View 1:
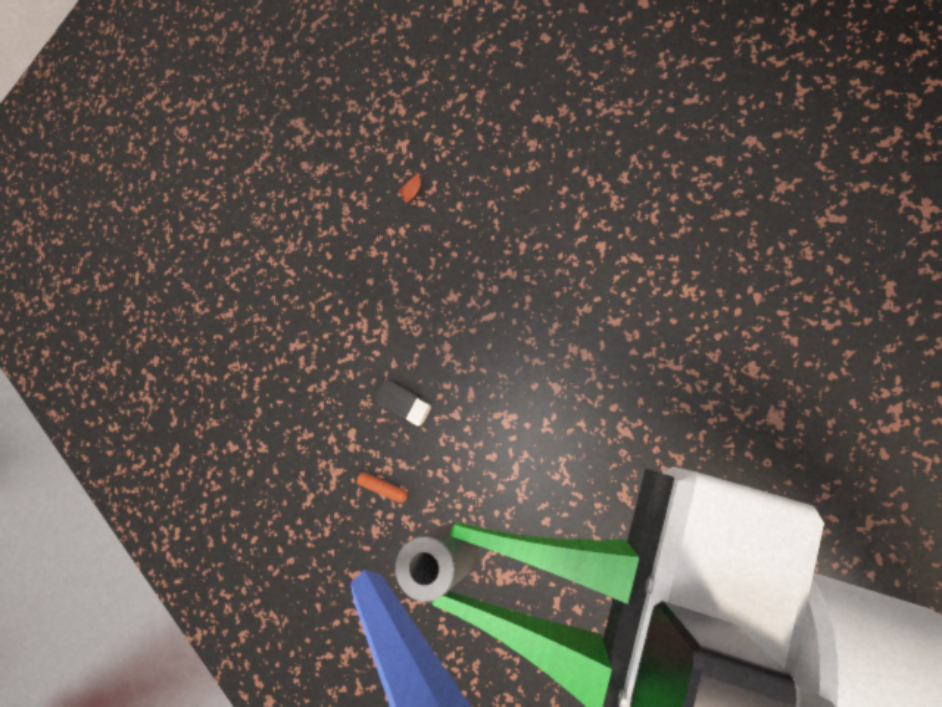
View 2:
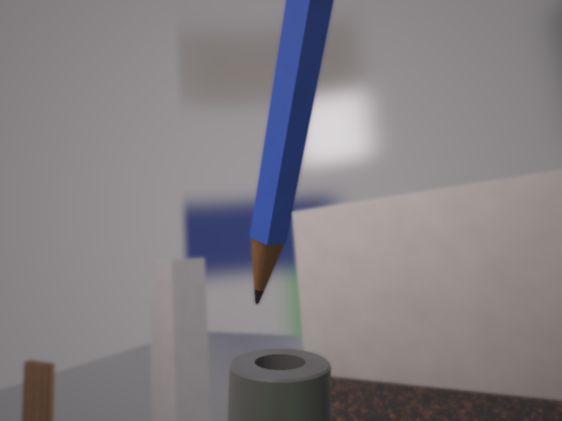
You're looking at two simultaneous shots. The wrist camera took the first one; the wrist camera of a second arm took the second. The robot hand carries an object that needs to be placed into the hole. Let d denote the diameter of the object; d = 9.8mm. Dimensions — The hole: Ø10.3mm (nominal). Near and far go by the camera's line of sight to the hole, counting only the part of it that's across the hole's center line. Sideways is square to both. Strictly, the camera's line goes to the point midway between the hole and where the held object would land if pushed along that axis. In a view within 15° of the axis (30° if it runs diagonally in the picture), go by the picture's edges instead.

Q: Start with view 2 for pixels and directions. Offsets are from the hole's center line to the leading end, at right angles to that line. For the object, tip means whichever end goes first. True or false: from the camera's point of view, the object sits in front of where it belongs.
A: False

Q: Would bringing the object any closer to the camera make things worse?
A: No

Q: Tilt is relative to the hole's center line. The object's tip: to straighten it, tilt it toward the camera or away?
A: Toward, by 28.5°.

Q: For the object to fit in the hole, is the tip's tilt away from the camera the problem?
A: Yes

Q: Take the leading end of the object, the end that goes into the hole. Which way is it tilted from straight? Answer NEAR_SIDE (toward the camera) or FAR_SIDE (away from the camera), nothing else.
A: FAR_SIDE

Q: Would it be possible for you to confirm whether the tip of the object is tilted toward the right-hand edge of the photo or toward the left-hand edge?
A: It is tilted toward the left-hand edge.

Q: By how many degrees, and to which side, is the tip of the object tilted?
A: 8.5° to the left

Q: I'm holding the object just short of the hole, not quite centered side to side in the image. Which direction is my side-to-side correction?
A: Rightward.

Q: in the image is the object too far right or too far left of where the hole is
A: too far left

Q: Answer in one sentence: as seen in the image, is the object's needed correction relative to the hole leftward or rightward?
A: Its needed correction is rightward.
